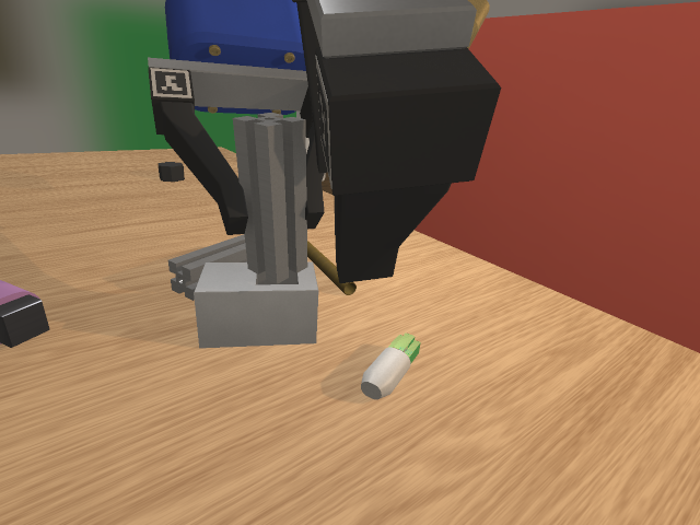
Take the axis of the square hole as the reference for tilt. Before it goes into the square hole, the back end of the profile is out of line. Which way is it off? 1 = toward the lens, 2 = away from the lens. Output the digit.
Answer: 1

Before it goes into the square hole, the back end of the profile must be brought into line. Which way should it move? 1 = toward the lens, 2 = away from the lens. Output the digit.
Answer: 2

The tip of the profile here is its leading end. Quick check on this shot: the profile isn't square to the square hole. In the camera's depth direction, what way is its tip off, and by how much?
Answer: Away from the camera, 5.4°

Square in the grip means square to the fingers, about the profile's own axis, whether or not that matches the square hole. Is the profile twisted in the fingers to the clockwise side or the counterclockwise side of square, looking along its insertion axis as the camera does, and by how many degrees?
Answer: the counterclockwise side, 29.4 degrees

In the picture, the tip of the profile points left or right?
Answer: right

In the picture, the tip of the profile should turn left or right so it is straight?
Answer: left

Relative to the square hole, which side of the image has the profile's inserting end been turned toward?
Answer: Right

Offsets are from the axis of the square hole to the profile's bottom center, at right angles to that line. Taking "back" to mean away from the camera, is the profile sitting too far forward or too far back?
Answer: too far forward

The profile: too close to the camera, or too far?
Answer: Too close

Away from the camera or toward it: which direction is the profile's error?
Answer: Toward the camera.
